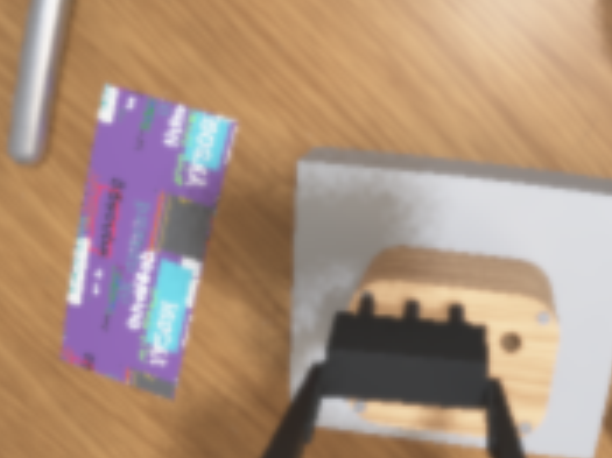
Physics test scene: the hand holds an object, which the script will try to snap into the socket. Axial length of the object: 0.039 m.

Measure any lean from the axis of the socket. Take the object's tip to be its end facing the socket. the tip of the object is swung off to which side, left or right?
left

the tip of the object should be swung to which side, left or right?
right

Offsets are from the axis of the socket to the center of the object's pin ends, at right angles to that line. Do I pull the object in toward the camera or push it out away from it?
Push it out away from the camera, 11 mm.

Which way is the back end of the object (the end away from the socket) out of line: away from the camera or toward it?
Away from the camera

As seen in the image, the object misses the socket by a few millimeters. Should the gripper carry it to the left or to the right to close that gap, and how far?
To the right, 17 mm
